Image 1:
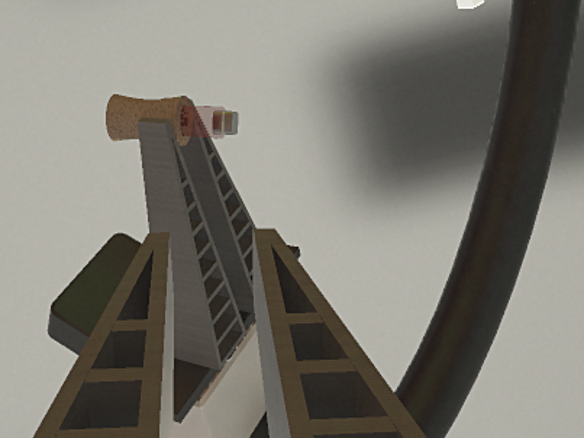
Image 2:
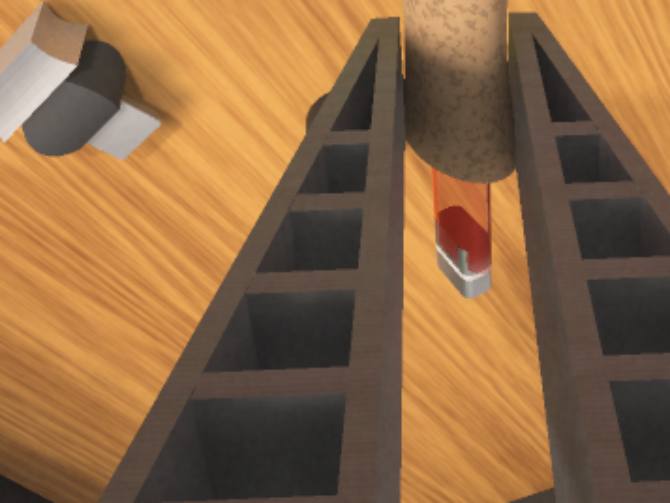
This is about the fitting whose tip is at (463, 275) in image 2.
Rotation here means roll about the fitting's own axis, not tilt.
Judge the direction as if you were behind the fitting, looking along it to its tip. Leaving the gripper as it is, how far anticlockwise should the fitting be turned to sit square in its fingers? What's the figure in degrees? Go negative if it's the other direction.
-30
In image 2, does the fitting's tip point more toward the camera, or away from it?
Away
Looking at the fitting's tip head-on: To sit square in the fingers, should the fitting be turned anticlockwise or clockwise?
Anticlockwise
